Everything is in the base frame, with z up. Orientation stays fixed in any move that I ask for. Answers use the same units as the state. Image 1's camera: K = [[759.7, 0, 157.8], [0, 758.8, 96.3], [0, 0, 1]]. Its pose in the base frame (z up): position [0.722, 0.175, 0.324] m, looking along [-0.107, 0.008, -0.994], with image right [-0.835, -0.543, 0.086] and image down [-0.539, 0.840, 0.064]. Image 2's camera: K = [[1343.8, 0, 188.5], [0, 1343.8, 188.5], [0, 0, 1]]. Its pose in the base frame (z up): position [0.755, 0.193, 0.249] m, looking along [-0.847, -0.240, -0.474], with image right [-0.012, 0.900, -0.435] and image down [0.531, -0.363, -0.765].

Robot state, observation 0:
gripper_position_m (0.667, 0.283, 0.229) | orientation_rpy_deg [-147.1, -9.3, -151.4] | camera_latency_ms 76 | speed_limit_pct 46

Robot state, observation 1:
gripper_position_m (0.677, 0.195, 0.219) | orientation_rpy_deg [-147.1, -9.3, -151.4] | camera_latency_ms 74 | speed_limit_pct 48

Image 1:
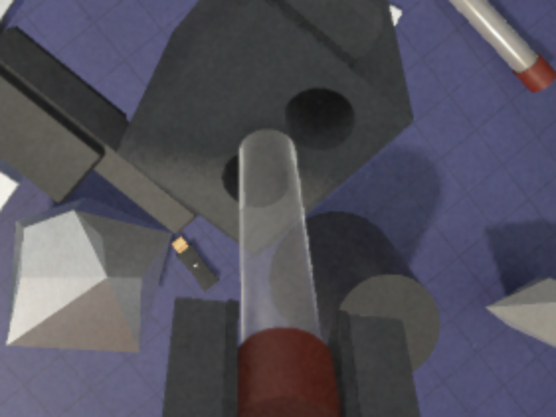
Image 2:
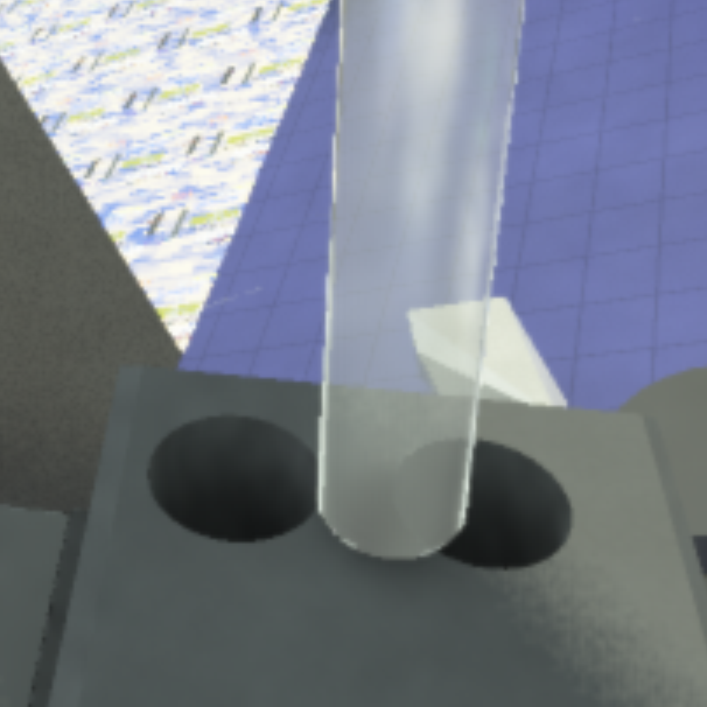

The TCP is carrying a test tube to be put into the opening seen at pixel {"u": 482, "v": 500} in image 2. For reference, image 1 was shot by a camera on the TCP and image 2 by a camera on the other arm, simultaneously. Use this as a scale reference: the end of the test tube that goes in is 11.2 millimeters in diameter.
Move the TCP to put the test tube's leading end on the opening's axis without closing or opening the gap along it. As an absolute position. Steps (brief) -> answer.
Now at (0.677, 0.195, 0.219)
Move by (-0.002, 0.007, -0.004)
x: 0.677 - 0.002 = 0.675
y: 0.195 + 0.007 = 0.202
z: 0.219 - 0.004 = 0.215
So: (0.675, 0.202, 0.215)

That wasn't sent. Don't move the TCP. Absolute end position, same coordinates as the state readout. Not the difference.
(0.677, 0.195, 0.219)

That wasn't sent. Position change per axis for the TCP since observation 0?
(0.010, -0.088, -0.010)
